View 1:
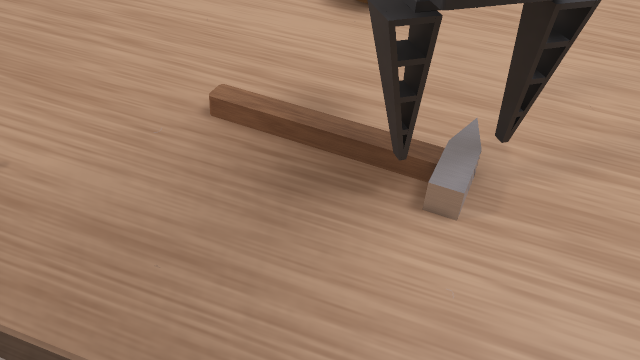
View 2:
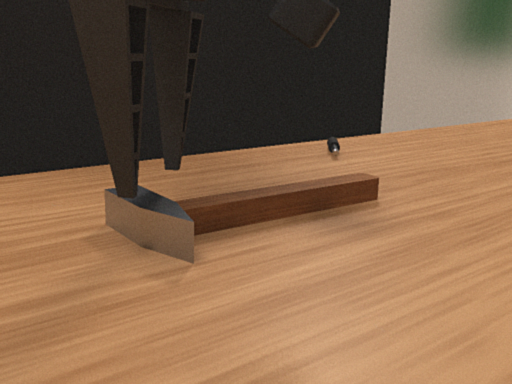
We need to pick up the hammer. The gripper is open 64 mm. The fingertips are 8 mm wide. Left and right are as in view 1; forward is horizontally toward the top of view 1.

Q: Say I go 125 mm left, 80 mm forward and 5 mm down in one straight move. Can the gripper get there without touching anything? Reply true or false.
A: true
